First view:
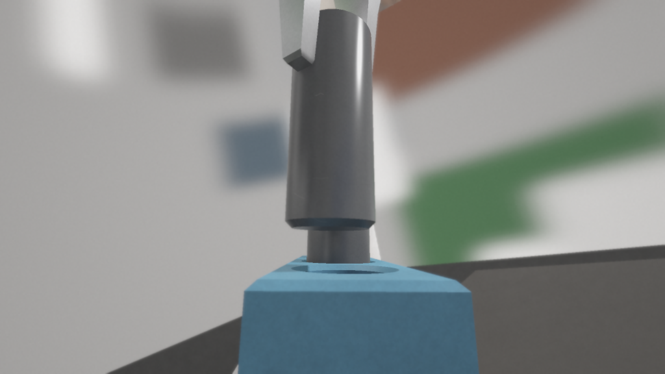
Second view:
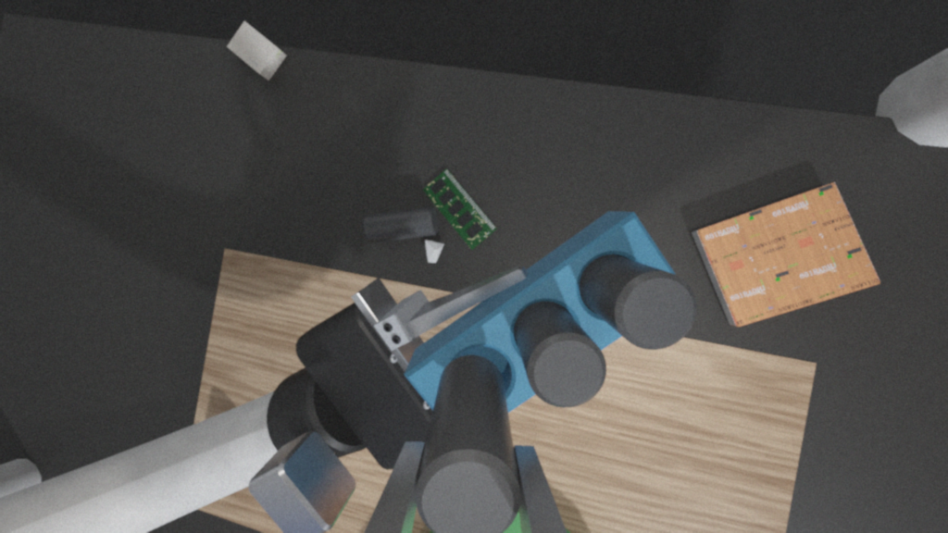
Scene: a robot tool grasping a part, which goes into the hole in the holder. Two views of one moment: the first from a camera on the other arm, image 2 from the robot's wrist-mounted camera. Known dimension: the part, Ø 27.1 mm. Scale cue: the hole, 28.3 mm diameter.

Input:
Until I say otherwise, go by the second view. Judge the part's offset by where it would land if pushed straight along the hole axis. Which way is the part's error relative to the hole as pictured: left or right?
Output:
Left

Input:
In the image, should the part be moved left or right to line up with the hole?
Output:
Right

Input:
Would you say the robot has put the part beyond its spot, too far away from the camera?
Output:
No

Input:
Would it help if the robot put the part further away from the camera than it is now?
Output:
Yes

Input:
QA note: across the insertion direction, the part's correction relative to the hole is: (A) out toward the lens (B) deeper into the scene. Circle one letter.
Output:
B
